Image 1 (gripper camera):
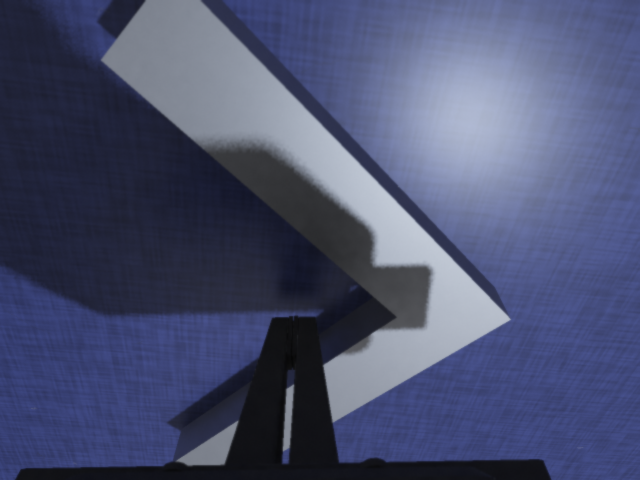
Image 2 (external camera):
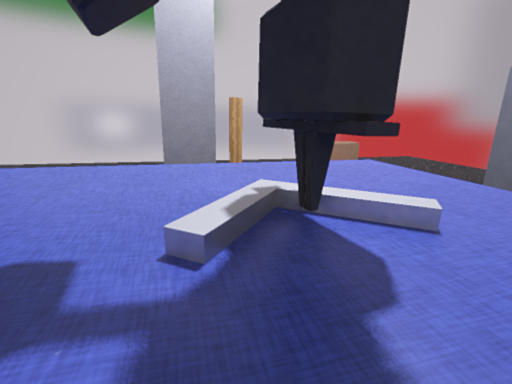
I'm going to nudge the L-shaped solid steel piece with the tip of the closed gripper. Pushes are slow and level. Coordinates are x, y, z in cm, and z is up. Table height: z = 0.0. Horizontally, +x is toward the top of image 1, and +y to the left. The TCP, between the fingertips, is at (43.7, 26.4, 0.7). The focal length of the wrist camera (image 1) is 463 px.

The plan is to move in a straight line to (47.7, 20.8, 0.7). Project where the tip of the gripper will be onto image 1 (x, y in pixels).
(524, 199)

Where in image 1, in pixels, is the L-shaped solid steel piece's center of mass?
(315, 308)

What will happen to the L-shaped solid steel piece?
It slides along with almost no turn.
